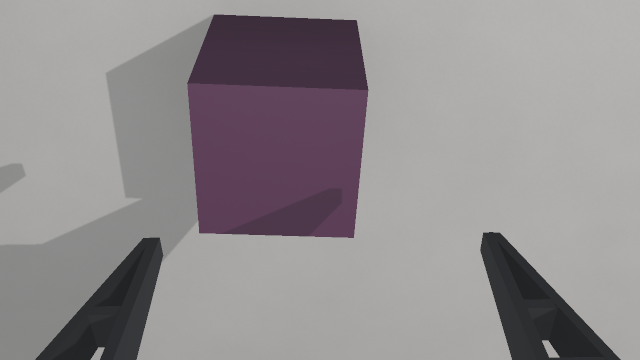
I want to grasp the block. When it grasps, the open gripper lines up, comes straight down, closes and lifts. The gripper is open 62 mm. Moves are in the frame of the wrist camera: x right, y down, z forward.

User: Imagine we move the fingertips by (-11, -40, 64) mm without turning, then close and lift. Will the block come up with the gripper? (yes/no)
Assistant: yes
